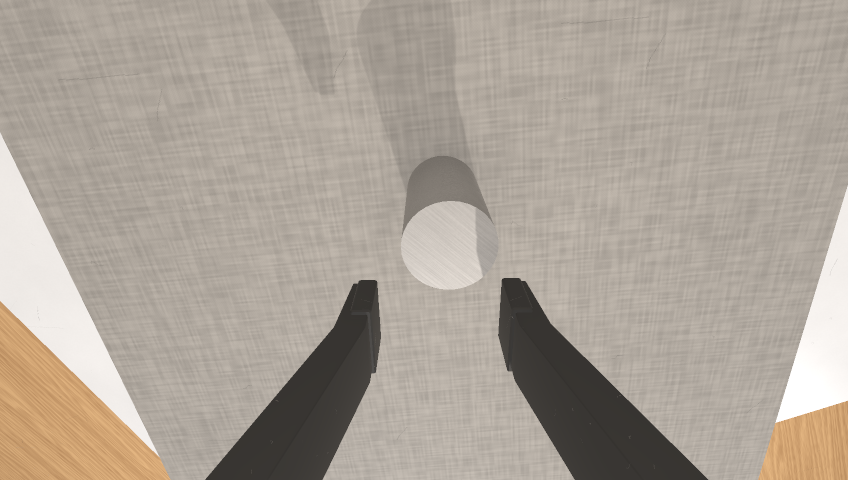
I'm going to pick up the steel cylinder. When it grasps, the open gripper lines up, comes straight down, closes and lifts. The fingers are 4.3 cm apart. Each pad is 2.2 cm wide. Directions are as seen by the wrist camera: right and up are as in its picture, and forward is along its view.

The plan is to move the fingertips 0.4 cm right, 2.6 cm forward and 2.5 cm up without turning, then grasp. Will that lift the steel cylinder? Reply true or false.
true

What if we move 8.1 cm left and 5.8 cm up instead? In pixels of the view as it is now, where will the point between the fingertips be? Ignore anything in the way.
(213, 147)

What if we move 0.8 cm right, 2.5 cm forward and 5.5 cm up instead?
(456, 165)

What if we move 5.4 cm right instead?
(589, 308)

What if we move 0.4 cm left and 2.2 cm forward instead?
(428, 300)
